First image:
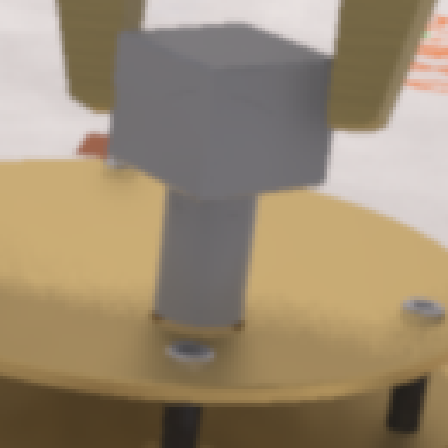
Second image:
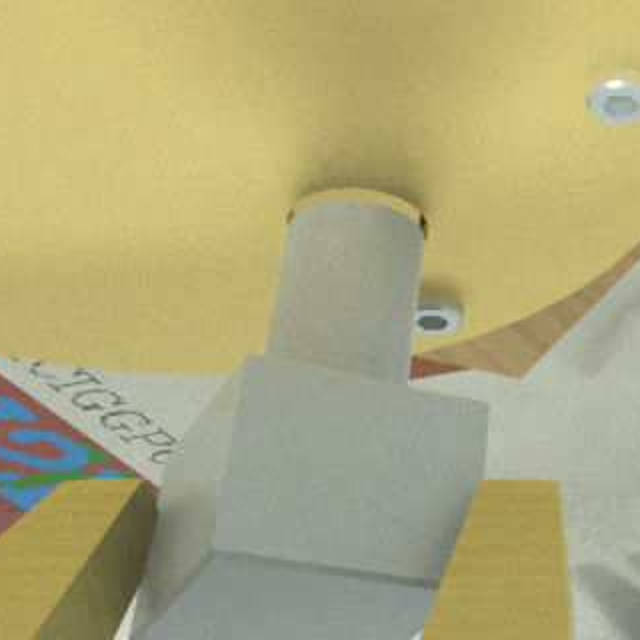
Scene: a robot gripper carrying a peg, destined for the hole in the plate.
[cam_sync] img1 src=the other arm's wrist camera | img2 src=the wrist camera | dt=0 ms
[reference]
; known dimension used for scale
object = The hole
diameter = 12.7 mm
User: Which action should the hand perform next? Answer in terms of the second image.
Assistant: It's lined up and straight, so push it straight in.
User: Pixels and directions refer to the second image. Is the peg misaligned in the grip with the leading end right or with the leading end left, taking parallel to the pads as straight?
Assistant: Left
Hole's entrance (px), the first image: (197, 319)
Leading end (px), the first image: (198, 310)
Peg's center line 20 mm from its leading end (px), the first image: (215, 165)
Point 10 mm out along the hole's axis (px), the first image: (205, 248)
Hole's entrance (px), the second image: (358, 226)
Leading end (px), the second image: (356, 237)
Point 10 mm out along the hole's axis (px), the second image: (344, 320)
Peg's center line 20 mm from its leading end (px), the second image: (326, 436)
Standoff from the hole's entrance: 1.2 mm
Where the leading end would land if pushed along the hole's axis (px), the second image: (357, 226)
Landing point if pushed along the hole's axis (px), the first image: (197, 319)
